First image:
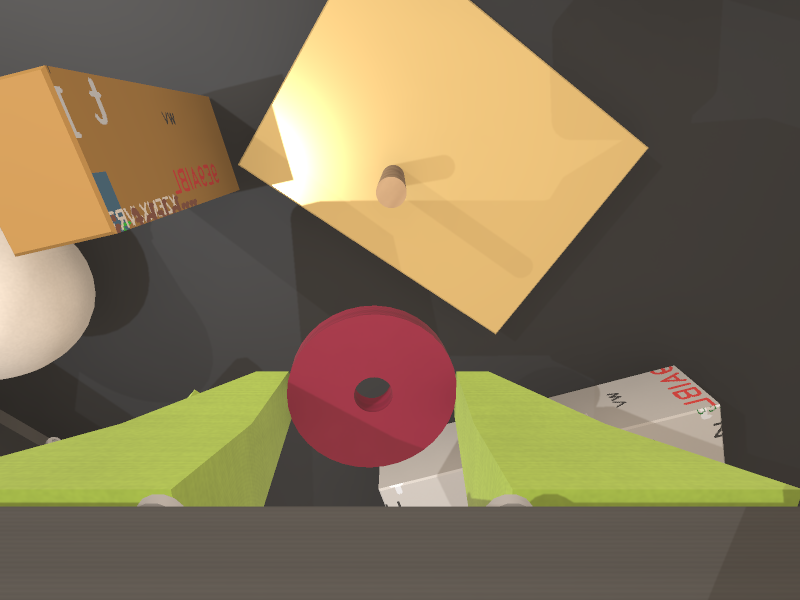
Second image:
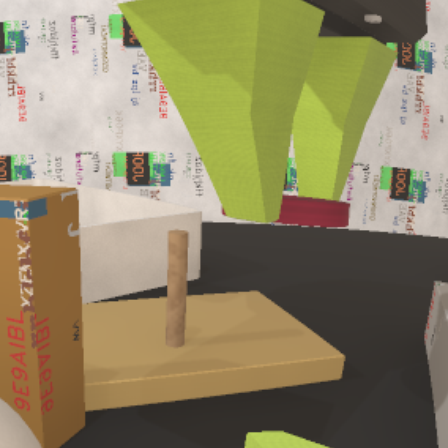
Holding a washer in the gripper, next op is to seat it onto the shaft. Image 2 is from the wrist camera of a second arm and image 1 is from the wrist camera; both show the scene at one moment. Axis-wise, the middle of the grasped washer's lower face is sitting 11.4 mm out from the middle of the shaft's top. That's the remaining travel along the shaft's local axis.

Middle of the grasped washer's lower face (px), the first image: [372, 381]
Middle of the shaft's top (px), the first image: [391, 192]
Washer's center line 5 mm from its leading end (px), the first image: [373, 391]
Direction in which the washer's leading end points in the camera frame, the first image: [-0.10, -0.29, 0.95]
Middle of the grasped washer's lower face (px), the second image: [284, 219]
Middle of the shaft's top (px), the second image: [178, 231]
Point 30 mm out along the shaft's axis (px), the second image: [179, 143]
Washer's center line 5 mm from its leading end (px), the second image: [285, 201]
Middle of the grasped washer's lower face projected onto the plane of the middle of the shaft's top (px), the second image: [282, 257]
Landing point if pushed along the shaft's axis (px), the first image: [374, 359]

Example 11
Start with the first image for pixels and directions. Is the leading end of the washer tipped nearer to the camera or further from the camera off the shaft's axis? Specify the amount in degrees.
3.5° further

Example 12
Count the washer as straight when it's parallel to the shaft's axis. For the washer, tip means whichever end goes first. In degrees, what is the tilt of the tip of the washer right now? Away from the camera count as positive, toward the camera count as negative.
+3.5°

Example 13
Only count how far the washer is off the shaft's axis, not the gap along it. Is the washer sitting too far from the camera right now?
Yes

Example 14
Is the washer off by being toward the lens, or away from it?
Away from the lens, 41.8 mm.

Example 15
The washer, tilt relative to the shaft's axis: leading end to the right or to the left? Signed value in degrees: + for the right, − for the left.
-5.0
